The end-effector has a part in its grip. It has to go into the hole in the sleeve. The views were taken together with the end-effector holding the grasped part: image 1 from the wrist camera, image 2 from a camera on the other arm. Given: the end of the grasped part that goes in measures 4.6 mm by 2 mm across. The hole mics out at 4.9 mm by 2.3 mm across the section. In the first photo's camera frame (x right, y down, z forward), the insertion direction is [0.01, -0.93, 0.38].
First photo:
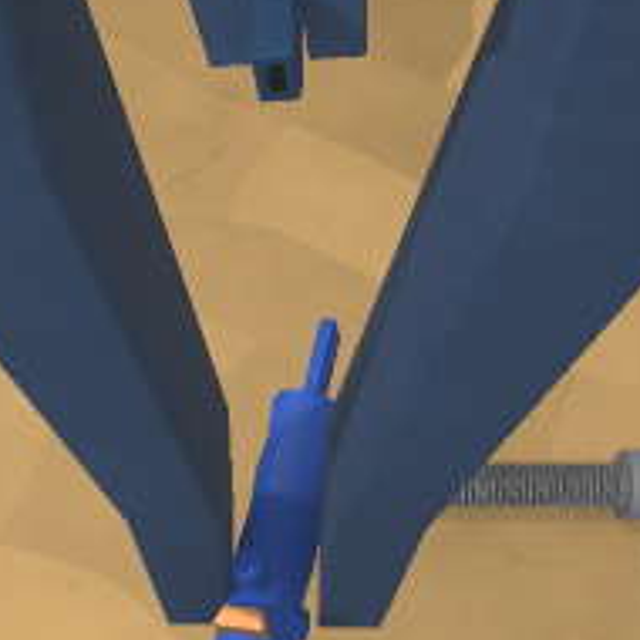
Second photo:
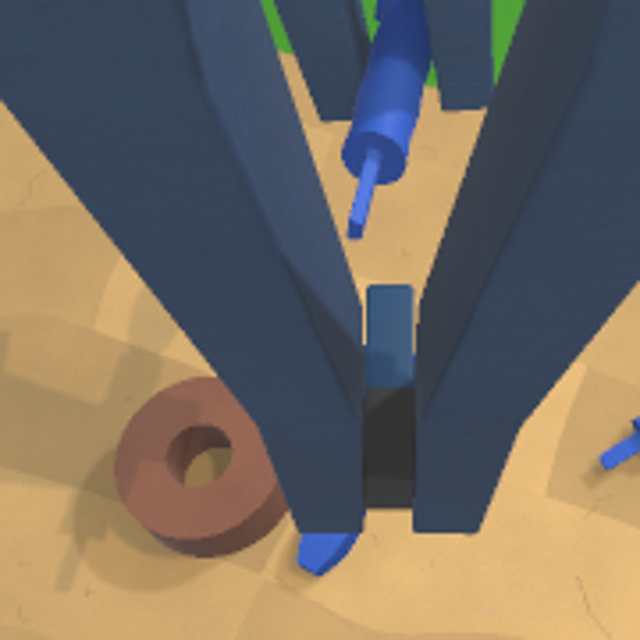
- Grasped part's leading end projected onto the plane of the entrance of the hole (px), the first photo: x=331, y=178
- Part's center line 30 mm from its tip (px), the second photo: x=399, y=61
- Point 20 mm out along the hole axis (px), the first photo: x=272, y=219
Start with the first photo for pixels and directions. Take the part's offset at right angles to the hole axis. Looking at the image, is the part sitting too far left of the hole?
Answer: No
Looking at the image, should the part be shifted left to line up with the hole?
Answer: Yes
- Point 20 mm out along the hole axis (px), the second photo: x=391, y=160
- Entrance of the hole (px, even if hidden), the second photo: x=390, y=302
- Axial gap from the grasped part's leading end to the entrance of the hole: 22.8 mm
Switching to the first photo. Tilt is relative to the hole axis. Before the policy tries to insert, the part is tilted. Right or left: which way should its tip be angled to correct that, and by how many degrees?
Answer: Left, 11 degrees
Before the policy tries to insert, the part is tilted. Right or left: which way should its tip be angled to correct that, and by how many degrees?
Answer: Left, 11 degrees
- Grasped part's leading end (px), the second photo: x=354, y=230
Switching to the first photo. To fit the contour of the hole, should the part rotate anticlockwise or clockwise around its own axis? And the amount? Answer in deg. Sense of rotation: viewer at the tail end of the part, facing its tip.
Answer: Hard to tell from this view: somewhere between 19° clockwise and 9° anticlockwise. I'd look again from closer, or from another side.
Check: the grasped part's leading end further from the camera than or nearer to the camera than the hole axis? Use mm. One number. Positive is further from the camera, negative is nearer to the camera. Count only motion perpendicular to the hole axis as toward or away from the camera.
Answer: +17.6
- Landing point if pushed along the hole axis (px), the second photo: x=351, y=381
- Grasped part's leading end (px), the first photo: x=330, y=327
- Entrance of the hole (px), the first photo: x=276, y=80
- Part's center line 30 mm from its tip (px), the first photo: x=278, y=546
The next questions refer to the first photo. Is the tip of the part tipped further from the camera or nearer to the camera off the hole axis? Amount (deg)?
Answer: Nearer, 1°
